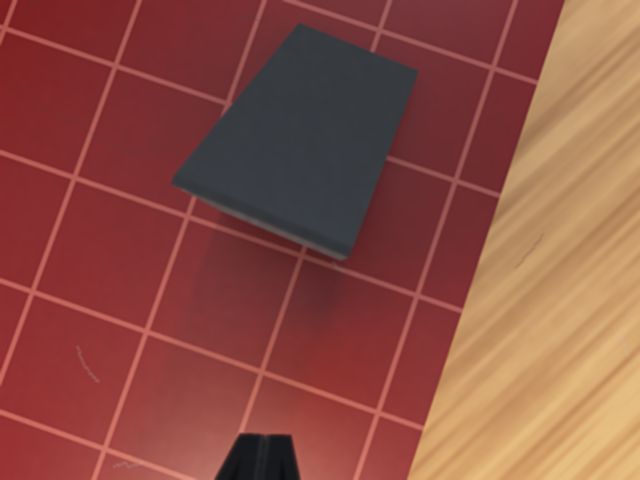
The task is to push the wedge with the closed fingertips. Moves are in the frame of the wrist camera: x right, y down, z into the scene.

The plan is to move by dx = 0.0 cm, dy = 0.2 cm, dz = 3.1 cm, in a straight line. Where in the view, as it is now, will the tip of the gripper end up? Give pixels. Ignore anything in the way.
(279, 418)

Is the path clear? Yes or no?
Yes

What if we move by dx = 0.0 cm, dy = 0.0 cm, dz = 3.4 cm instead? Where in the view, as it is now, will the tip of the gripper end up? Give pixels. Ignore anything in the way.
(279, 409)

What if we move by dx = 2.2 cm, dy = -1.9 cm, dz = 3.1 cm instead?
(366, 336)

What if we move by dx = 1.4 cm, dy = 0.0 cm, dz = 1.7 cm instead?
(336, 434)
